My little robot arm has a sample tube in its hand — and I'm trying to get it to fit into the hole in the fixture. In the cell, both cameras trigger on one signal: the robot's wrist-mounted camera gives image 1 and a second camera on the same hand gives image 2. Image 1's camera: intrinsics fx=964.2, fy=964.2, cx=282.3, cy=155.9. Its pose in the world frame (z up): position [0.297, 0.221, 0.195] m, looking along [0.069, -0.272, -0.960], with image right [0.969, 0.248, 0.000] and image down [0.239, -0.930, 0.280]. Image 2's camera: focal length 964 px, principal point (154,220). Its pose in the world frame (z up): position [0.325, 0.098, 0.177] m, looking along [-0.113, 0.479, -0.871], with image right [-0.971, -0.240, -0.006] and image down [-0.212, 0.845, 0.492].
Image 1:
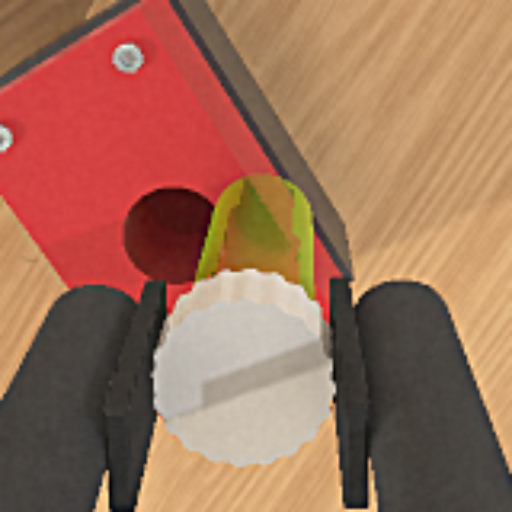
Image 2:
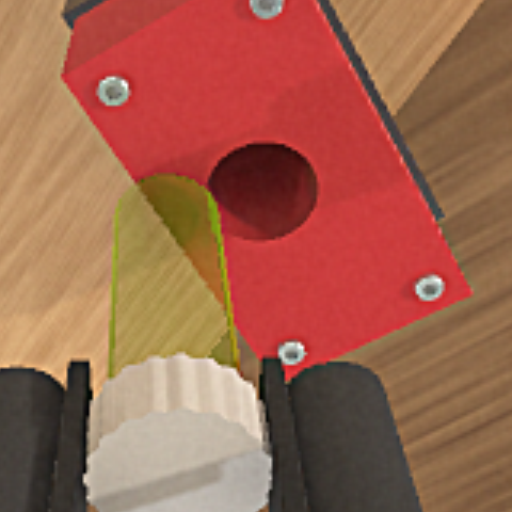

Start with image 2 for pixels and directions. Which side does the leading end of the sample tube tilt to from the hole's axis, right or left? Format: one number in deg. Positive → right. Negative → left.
-1
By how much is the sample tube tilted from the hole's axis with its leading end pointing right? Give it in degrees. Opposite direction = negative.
-1
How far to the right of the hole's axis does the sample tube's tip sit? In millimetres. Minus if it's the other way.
-14.9
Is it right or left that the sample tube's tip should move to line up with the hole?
right
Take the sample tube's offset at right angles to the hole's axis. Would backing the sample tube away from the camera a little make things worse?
Yes
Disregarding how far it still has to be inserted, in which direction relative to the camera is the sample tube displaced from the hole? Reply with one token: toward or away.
away
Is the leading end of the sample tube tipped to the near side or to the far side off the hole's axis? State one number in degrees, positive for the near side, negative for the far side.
+1
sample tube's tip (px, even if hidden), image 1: (263,219)
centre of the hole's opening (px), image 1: (174,236)
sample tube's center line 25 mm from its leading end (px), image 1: (255,278)
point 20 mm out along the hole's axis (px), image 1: (159,286)
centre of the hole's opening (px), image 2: (261,193)
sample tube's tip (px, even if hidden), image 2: (166,217)
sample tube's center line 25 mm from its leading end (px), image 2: (170,313)
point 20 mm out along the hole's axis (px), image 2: (275,262)
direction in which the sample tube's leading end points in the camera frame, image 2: [-0.01, -0.51, 0.86]
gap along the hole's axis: 1.3 mm
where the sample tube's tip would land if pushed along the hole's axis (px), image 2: (166,213)
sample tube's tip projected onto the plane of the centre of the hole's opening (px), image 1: (263,216)
